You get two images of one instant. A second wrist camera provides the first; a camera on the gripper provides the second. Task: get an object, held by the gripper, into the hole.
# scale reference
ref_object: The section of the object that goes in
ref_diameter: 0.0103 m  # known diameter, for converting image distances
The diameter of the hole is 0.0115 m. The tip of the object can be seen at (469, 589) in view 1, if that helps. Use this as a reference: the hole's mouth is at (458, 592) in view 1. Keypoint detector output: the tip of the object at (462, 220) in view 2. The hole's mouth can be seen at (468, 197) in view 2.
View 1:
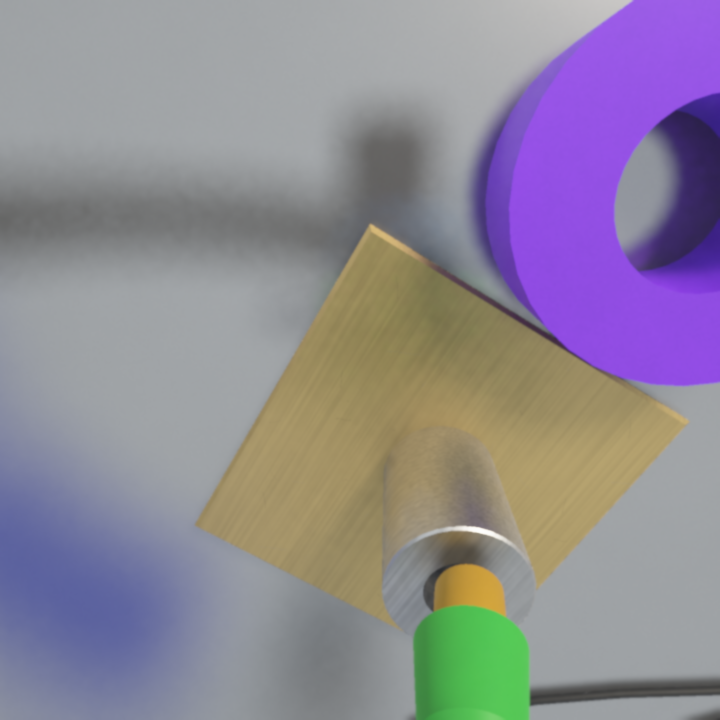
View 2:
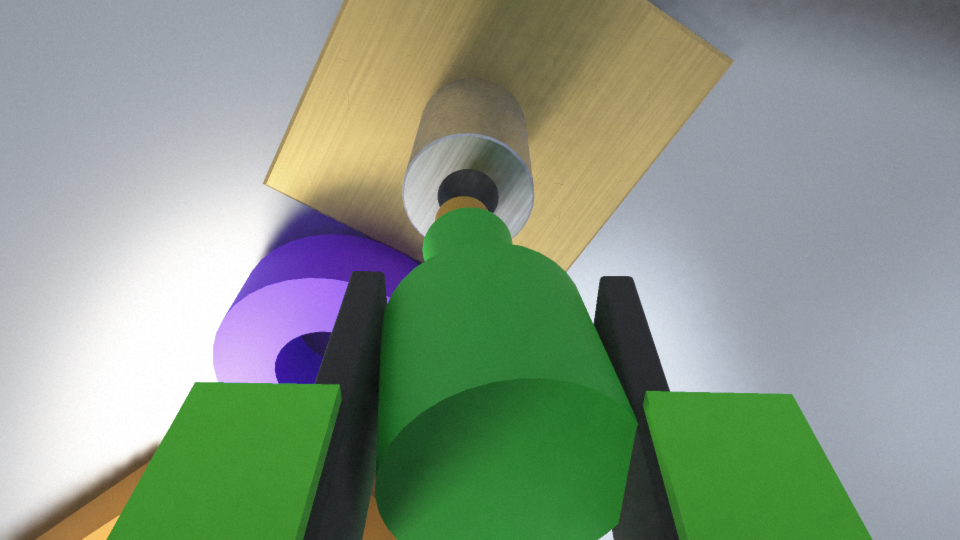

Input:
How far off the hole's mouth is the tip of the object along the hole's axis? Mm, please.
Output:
3.0 mm
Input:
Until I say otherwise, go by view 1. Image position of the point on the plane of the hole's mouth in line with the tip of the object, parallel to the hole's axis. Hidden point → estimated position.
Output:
(466, 576)
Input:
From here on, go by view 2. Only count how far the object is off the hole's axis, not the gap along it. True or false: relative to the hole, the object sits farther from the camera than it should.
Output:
True
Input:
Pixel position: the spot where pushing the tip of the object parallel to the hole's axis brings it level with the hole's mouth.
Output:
(463, 213)
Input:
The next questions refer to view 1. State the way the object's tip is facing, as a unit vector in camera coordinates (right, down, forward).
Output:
[0.18, -0.35, 0.92]
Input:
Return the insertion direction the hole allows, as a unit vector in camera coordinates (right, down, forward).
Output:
[0.05, -0.33, 0.94]
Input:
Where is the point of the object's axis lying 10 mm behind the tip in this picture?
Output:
(470, 645)
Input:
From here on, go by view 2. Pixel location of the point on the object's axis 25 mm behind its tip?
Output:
(476, 293)
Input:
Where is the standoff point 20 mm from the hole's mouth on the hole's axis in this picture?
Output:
(464, 252)
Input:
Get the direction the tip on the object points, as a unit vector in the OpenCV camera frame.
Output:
[-0.11, -0.51, 0.85]
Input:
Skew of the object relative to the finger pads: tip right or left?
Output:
Left
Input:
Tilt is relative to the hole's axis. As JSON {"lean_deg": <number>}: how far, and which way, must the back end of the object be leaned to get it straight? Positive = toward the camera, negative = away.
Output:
{"lean_deg": -2}
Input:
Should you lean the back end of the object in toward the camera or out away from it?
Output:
away
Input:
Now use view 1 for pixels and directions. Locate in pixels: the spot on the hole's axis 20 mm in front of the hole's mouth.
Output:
(478, 711)
